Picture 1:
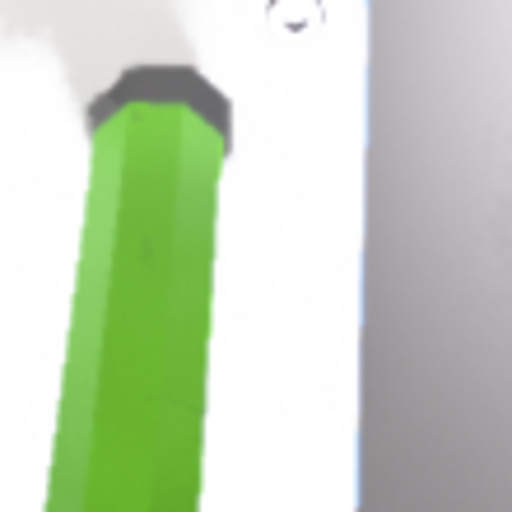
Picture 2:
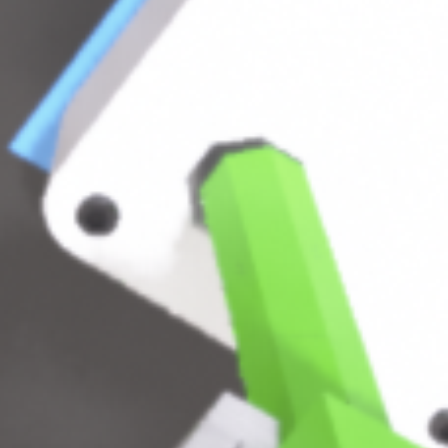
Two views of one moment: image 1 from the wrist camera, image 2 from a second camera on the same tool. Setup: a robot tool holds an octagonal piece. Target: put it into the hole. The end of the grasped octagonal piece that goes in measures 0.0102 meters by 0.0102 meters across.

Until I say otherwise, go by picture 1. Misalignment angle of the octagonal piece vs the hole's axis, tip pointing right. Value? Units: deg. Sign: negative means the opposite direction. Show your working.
Tip at (157, 156)
30 mm back along its center line: (132, 414)
If it were straight, that would be at (175, 373)
The difference has a component of 46.0 px left
At about 14.66 px/mm, that's 46.0 / 14.66 = 3.1 mm
Its rear end leans asin(3.1 / 30) = 6° that way, so its tip points right
=> +6
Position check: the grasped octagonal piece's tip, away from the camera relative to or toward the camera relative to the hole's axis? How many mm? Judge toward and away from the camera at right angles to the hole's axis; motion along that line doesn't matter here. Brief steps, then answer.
Picture 1: tip at (157, 156), hole at (162, 131)
Picture 2: tip at (256, 198), hole at (246, 193)
Let g be the gap along the axis, d the offset away from picture 1's camera, and s the offset to the right in picture 1
s ≈ -0.5 mm
In picture 1 it looks 1.9 mm out along the axis: 0.48 g + 0.88 d = 1.9
In picture 2 it looks 0.4 mm out along the axis: 0.51 g - 0.75 d - 0.43 s = 0.4
Solving: g = 2.0 mm, d = 1.1 mm
=> 1.1 mm away
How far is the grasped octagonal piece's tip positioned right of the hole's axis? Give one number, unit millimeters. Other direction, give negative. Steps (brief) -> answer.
Tip at (157, 156), hole at (162, 131)
Gap along the axis ≈ 2.0 mm
Pushed straight in, it lands at (156, 143)
Its miss has a component of 6.3 px left
Scale that way ≈ 12.61 px/mm
Offset = 6.3 / 12.61 = 0.5 mm
=> -0.5
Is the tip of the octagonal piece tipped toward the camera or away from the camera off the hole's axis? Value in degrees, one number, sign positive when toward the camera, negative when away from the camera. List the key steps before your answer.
If it were straight, the octagonal piece would be seen about 30° from end-on
It's seen about 36° from end-on
Its rear end leans 36 - 30 = 6° away from the camera, so its tip points toward the camera
=> +6
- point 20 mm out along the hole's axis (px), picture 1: (173, 265)
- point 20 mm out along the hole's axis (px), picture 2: (242, 309)
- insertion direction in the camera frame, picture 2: [0.04, -0.47, 0.88]
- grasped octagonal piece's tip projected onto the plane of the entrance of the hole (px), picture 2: (257, 187)
